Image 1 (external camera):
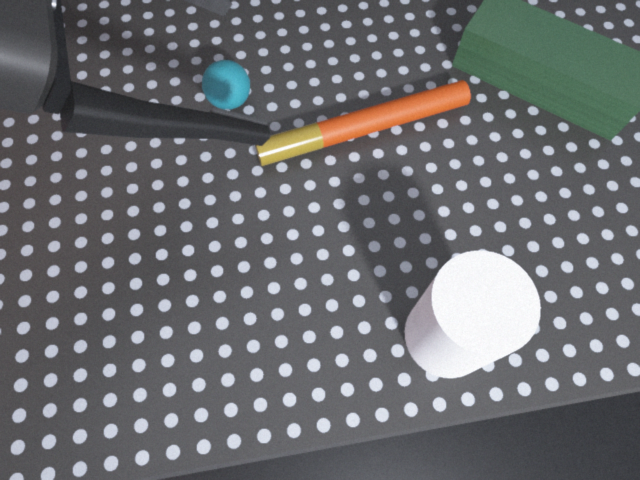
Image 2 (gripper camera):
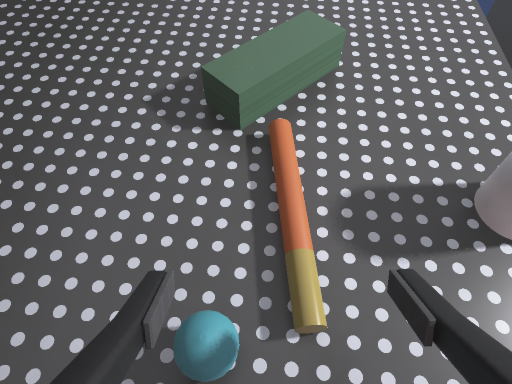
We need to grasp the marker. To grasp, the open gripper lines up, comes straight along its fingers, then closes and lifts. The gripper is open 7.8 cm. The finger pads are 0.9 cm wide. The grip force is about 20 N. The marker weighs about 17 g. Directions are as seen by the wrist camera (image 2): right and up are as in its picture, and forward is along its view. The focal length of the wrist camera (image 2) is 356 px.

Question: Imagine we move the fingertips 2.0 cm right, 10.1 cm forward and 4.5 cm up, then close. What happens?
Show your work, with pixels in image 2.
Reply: Open fingertips: (240, 173) and (360, 172)
Their height above the table: 0.8 cm
Way in: clear.
The fingers overlap it by 1.7 cm from their tips.
Width at the pads: 1.6 cm
Once gripped, the pads press on it head-on.
Weight: about 17 g
Center of mass: (292, 209)
The pads can hold that.
Answer: It's held firmly, and lifts cleanly.

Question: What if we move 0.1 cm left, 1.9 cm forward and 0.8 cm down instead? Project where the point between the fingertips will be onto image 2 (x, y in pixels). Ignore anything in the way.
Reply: (274, 288)

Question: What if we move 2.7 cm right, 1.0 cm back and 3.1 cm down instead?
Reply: (361, 379)

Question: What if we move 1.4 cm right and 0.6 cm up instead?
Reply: (319, 265)
